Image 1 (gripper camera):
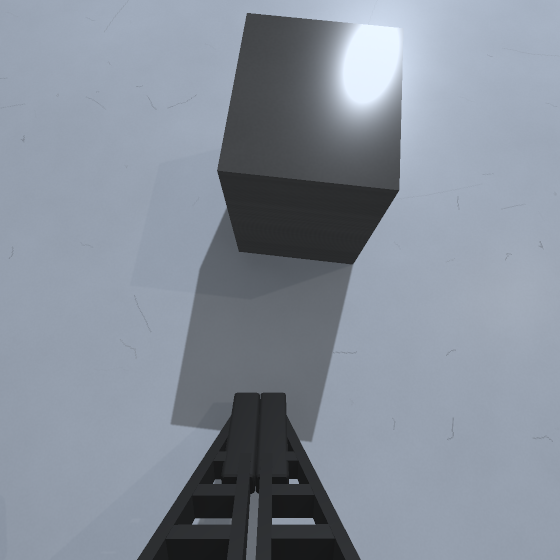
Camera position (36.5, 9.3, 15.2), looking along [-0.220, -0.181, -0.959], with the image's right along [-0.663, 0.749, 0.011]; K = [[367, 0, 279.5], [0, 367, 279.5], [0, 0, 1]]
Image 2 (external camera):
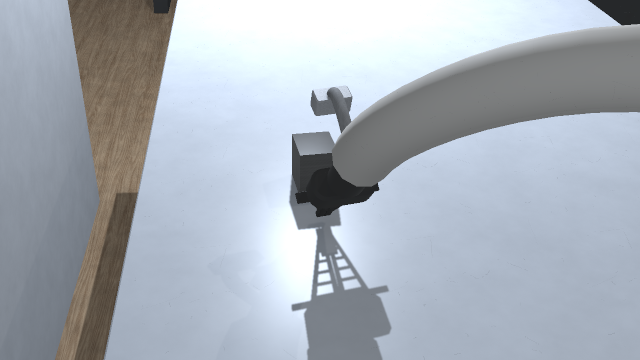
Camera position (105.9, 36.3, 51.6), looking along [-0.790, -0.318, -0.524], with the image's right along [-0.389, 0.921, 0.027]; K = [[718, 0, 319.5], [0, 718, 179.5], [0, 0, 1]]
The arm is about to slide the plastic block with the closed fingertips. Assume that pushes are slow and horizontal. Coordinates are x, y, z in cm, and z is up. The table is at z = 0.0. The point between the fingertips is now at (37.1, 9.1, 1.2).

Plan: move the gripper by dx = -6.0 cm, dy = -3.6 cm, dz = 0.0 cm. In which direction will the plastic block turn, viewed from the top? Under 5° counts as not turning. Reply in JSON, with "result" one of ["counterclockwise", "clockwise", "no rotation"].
{"result": "no rotation"}
